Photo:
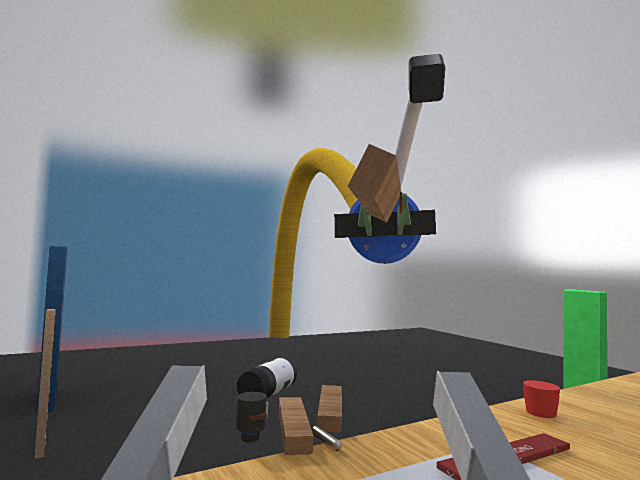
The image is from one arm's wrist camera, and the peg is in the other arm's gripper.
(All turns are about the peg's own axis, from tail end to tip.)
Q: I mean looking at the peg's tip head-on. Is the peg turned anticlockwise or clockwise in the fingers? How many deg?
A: Clockwise, 28.8°
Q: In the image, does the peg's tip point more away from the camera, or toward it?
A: Toward
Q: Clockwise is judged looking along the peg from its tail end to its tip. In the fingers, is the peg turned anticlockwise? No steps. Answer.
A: Yes
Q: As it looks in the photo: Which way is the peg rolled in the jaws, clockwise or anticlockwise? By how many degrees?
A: Clockwise, 28.8°
